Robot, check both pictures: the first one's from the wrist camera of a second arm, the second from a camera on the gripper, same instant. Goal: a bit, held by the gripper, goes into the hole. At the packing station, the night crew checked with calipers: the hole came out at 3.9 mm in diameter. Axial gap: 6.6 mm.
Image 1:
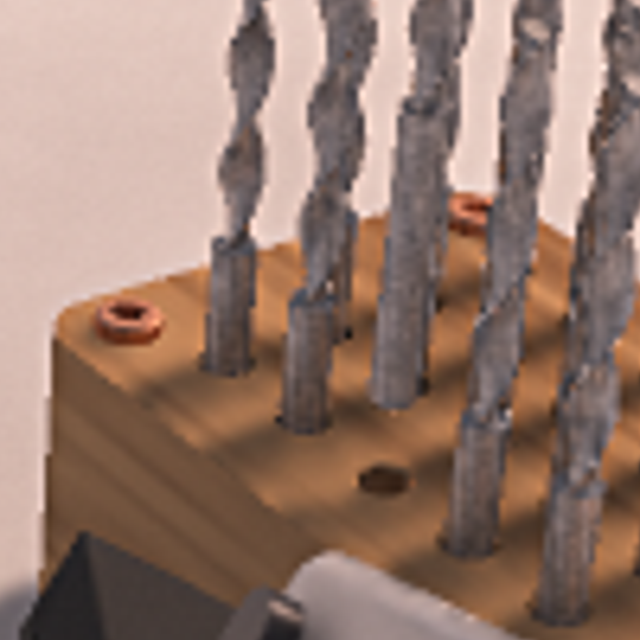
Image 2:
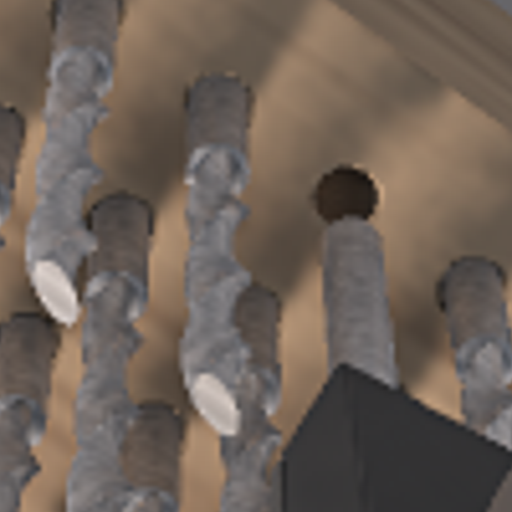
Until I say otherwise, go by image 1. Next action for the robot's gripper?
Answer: It's lined up and straight, so slide it straight in.
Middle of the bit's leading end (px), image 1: [392, 400]
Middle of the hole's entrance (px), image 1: [383, 478]
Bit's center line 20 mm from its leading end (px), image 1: [421, 148]
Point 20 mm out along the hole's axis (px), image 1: [411, 234]
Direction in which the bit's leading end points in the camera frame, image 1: [-0.03, 0.92, 0.38]
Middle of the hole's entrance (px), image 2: [346, 199]
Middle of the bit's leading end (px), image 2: [350, 244]
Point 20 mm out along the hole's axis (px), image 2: [359, 343]
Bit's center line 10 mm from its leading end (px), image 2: [357, 317]
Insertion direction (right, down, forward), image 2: [0.00, -0.22, 0.98]
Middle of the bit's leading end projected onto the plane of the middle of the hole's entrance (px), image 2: [346, 199]
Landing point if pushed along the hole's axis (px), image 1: [383, 478]
